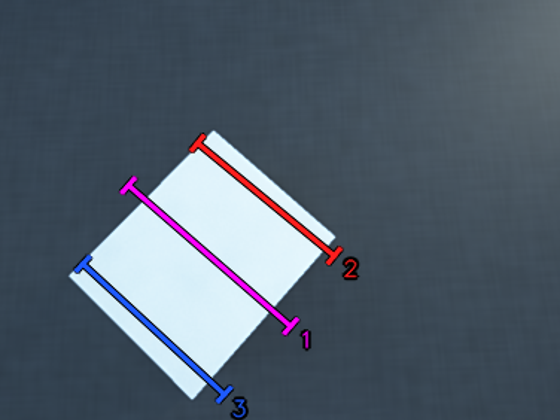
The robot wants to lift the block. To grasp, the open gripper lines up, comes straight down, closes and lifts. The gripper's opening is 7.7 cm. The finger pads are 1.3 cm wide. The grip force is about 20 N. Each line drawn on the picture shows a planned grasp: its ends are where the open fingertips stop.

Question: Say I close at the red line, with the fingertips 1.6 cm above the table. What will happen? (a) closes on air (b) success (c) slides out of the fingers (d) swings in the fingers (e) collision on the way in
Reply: b
